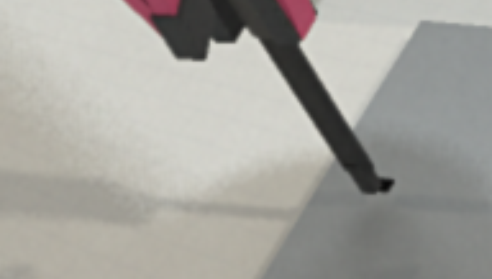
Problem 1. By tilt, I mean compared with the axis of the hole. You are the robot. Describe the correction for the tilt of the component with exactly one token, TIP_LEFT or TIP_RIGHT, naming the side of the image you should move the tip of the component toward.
TIP_LEFT
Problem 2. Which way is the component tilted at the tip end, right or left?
Right
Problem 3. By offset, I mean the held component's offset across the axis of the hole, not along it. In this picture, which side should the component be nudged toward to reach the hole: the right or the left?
It should be nudged toward the right.
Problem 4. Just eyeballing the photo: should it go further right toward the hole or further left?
It should go further right.
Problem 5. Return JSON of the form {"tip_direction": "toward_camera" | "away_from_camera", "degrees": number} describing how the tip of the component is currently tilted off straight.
{"tip_direction": "away_from_camera", "degrees": 4}
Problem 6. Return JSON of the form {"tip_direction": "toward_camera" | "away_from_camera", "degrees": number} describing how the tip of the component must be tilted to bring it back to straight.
{"tip_direction": "toward_camera", "degrees": 4}
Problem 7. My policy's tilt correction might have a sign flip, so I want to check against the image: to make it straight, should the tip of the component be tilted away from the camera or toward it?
The tip should be tilted toward the camera.
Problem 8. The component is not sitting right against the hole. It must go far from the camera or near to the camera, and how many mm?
Far from the camera, by 4.1 mm.
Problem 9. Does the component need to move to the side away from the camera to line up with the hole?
Yes
